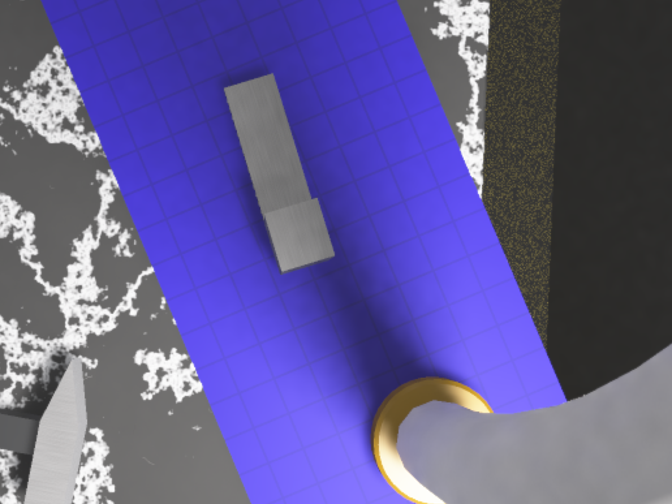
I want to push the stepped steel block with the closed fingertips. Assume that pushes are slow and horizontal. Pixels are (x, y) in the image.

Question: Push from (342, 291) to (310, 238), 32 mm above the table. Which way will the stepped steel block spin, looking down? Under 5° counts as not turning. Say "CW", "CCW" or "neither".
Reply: neither
